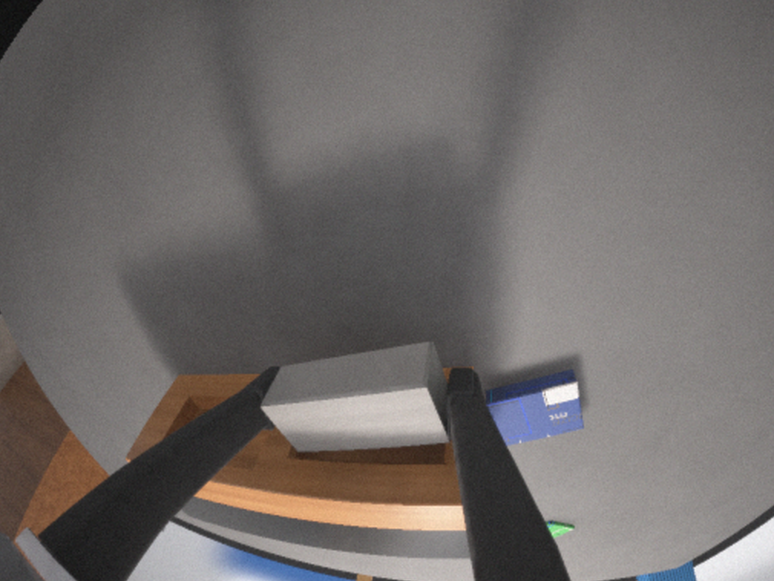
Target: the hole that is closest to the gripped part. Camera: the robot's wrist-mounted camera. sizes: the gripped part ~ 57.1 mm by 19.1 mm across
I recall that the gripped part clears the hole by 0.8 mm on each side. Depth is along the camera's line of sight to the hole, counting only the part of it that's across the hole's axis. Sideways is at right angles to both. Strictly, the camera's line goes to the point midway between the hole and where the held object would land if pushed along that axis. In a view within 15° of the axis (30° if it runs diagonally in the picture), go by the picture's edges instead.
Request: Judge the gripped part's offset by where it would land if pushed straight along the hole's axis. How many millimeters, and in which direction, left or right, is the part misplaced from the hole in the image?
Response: 3 mm, right
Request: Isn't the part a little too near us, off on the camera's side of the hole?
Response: Yes
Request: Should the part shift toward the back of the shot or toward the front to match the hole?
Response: Toward the back
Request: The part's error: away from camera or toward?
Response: Toward the camera.
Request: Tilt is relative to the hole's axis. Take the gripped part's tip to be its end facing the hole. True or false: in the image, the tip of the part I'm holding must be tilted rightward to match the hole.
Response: False
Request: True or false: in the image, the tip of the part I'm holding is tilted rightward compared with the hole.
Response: True
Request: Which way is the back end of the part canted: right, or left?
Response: It's canted left.
